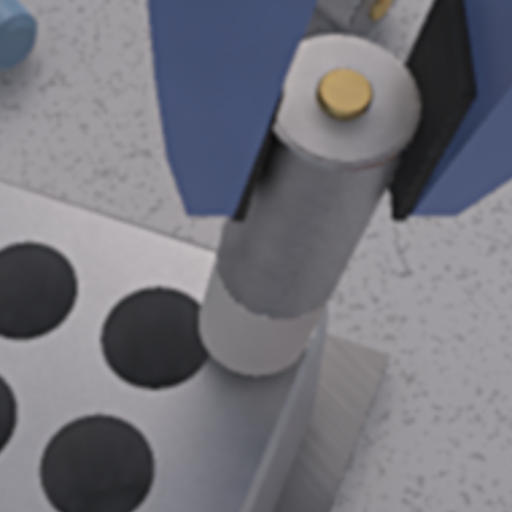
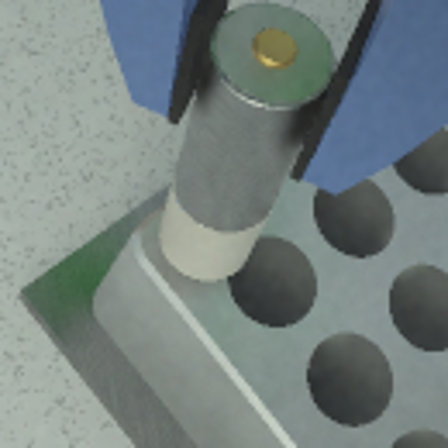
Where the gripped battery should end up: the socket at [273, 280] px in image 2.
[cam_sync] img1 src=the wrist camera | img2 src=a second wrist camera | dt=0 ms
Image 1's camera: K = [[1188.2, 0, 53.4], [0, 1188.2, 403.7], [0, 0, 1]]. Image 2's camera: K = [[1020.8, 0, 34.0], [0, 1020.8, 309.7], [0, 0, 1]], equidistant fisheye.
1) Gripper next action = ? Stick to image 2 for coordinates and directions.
Swing the gripped battery's rear end 7° right and 4° down in the image, pivoting on its tip. Shift the gripped battery 11 mm right and 6 mm down in the image. Then slide it straight in.

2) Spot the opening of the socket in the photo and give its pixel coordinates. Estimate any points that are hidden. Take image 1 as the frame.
[156, 337]

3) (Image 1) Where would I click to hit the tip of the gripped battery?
[253, 324]

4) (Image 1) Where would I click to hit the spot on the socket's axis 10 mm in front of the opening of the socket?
[150, 305]

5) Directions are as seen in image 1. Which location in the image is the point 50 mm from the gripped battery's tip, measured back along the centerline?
[342, 98]

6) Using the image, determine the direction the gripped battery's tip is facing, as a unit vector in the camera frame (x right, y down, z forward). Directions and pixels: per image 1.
[0.00, 0.34, 0.94]

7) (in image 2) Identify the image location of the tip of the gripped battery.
[205, 238]

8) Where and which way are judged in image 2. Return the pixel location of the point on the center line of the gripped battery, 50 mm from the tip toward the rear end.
[273, 52]

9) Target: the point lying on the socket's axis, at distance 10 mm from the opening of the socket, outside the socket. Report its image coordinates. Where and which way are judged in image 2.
[296, 260]

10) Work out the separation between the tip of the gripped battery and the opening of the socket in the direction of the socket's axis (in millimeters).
2 mm

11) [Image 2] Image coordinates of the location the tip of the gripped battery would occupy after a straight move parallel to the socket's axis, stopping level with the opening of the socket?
[201, 242]

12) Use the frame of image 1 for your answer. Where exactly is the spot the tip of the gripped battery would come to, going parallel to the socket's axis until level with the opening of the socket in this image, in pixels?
[253, 330]

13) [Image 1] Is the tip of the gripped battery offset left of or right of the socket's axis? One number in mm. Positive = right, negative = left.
13

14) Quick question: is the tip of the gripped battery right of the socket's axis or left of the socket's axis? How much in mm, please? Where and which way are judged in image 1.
Right, 13 mm
